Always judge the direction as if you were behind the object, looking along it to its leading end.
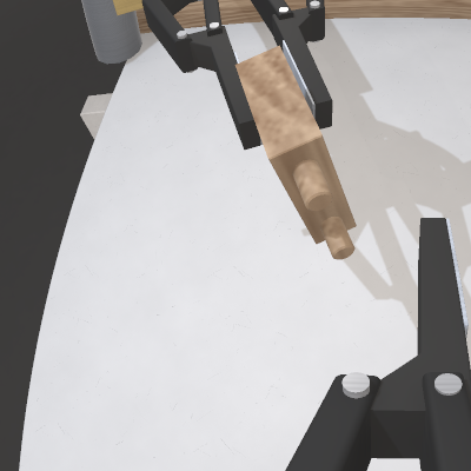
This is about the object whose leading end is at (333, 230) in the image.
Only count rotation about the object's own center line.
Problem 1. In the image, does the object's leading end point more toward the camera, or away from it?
Toward
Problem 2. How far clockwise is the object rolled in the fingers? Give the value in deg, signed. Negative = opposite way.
13.1
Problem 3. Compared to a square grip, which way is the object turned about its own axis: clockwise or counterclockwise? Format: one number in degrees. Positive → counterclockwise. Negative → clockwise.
-13.1
